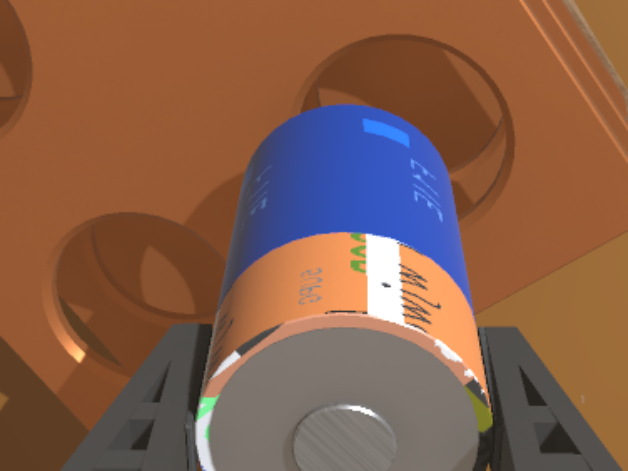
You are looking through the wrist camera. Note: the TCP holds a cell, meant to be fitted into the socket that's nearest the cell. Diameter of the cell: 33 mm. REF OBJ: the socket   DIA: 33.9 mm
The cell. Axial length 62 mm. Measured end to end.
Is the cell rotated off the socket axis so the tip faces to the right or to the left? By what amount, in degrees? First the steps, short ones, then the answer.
Tip at (346, 202)
50 mm back along its center line: (344, 385)
If it were straight, that would be at (295, 381)
The difference has a component of 48.5 px to the right
At about 8.44 px/mm, that's 48.5 / 8.44 = 5.7 mm
Its rear end leans asin(5.7 / 50) = 7° that way, so its tip points to the left
Answer: Left, 7°
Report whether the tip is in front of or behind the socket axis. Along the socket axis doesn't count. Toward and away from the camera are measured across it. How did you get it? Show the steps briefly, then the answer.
Tip at (346, 202), socket at (399, 144)
Gap along the axis ≈ 9.6 mm
Pushed straight in, it lands at (353, 177)
Its miss has a component of 43.0 px away from the viewer
Scale that way ≈ 5.68 px/mm
Offset = 43.0 / 5.68 = 7.6 mm
Answer: Behind
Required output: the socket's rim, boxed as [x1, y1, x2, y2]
[295, 42, 505, 238]
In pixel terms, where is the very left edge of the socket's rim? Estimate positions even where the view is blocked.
(297, 119)
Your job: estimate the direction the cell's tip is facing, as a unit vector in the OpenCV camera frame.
[0.00, -0.47, 0.88]
